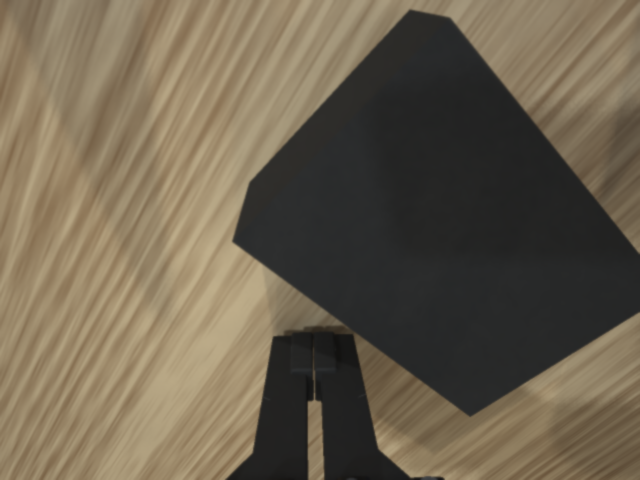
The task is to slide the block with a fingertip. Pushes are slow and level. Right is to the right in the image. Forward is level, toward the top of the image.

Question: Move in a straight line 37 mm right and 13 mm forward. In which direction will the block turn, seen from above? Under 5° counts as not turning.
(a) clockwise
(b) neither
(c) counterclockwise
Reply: c

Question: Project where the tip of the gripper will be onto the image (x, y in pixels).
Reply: (444, 310)

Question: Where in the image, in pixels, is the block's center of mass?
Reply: (442, 233)

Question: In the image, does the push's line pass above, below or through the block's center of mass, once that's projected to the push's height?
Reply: Below it

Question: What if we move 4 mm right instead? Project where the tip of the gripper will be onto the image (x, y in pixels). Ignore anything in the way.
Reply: (326, 346)
